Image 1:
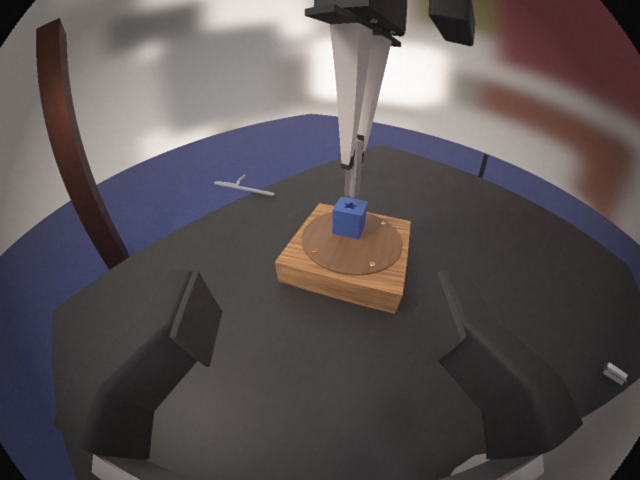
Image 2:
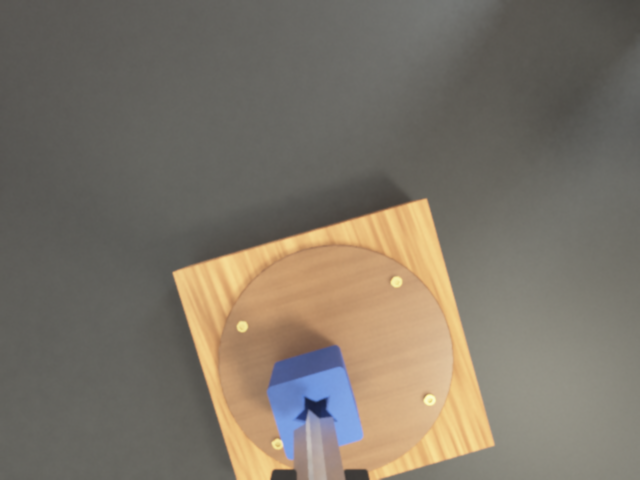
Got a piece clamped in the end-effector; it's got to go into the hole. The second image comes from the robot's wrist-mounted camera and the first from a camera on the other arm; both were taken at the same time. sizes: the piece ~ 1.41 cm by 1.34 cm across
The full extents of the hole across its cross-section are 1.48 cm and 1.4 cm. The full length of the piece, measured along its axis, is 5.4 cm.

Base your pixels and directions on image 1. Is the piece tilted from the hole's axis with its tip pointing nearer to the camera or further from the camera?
further
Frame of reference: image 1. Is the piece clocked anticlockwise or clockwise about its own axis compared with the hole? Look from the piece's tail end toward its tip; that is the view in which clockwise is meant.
clockwise
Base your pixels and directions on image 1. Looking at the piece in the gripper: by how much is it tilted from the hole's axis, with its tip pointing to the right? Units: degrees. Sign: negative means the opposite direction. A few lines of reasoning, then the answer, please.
Tip at [351, 194]
30 mm back along its center line: [353, 165]
If it were straight, that would be at [353, 165]
The difference has a component of 0.3 px to the left
At about 1.13 px/mm, that's 0.3 / 1.13 = 0.3 mm
Its tail end leans asin(0.3 / 30) = 1° that way, so its tip points to the right
So: 1
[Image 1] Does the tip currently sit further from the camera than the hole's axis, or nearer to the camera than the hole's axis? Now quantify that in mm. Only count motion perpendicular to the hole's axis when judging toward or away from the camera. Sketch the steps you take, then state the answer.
Image 1: tip at [351, 194], hole at [350, 205]
Image 2: tip at [315, 429], hole at [315, 413]
Let g be the gap along the axis, d the offset away from image 1's camera, and s the offset to the right in image 1
s ≈ 0.0 mm
In image 1 it looks 10.2 mm out along the axis: 0.87 g + 0.49 d = 10.2
In image 2 it looks 0.0 mm across the axis (right is positive): -0.88 d - 0.47 s = 0.0
Solving: g = 11.7 mm, d = 0.0 mm
So: 0.0 mm
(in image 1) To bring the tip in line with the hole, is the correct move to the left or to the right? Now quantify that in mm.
0.0 mm
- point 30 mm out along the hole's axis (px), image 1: [352, 177]
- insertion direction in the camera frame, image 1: [0.01, 0.77, 0.63]
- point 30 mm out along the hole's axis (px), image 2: [315, 458]
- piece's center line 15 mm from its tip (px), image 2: [317, 451]
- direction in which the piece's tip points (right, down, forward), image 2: [-0.06, -0.04, 1.00]
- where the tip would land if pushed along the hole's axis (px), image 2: [315, 413]
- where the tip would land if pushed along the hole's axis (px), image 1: [350, 205]
